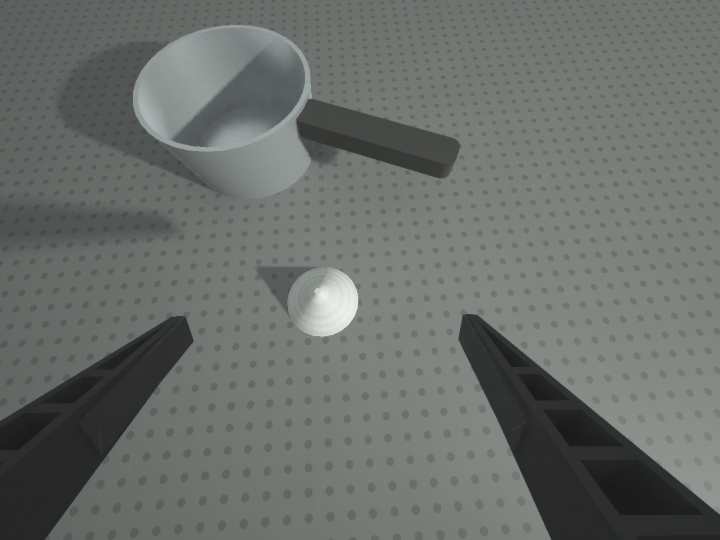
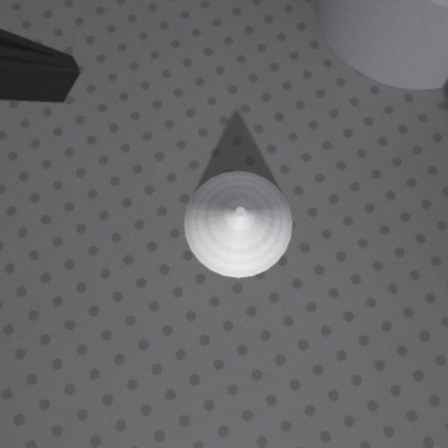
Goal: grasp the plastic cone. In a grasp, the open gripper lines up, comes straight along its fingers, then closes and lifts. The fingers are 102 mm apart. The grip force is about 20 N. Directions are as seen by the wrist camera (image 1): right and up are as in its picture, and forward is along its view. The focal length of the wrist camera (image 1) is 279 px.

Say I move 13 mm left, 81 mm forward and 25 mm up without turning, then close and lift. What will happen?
The fingers miss it, and close on air.

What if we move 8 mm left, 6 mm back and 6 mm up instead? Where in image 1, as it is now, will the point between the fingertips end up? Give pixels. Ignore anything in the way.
[302, 314]

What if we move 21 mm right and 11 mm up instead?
[380, 298]

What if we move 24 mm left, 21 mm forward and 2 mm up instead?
[277, 313]

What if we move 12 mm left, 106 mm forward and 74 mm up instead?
[327, 201]

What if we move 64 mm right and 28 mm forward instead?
[465, 315]

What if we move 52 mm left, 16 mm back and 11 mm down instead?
[155, 371]

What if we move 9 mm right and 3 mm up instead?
[348, 320]
